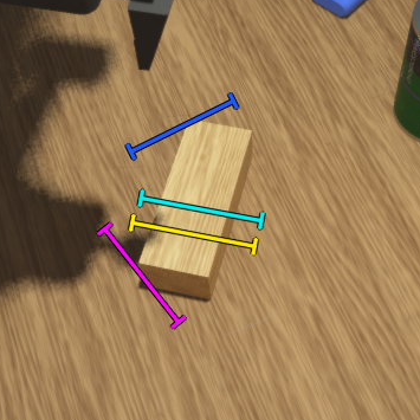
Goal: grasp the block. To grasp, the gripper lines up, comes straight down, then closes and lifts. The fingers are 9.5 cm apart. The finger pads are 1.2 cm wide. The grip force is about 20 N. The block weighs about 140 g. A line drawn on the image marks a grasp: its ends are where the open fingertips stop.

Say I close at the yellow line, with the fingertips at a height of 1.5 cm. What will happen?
It's held firmly, and lifts cleanly.
